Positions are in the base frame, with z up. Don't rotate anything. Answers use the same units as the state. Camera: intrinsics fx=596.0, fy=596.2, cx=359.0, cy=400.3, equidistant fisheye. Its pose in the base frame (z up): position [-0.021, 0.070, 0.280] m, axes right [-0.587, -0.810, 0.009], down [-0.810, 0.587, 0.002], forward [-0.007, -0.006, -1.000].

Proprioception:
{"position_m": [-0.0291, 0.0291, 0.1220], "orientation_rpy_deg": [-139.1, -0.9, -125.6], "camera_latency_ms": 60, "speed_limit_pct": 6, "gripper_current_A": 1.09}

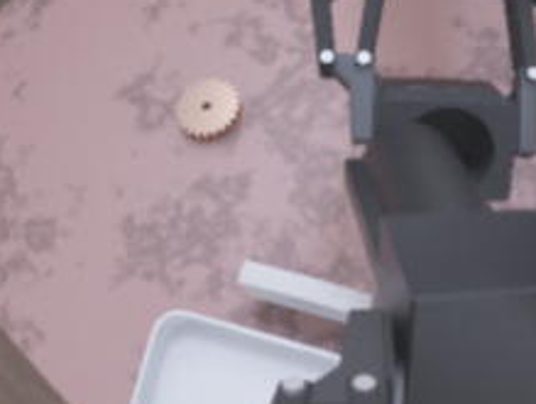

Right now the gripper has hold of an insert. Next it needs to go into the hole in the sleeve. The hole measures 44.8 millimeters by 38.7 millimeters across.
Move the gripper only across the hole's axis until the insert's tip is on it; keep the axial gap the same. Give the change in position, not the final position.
[-0.0079, -0.0161, 0.0028]
